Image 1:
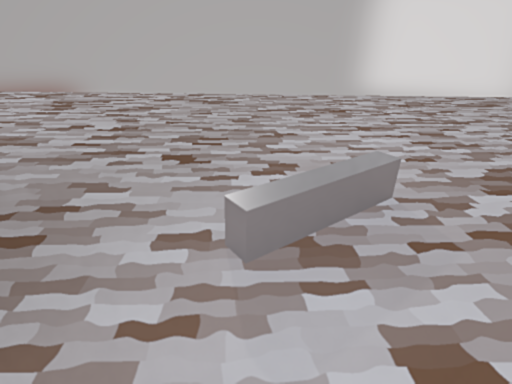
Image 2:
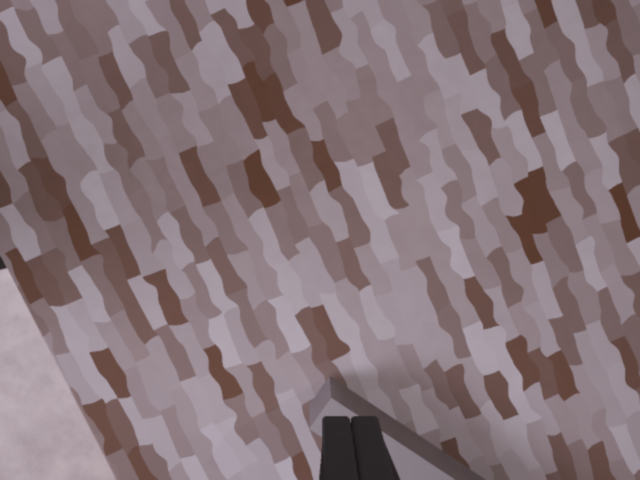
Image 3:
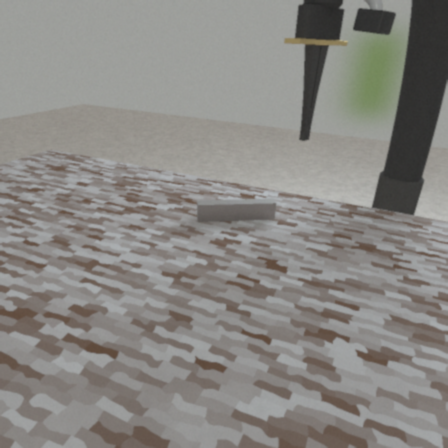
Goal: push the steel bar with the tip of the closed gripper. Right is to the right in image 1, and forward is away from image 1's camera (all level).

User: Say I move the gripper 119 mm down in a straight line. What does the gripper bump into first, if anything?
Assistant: Nothing
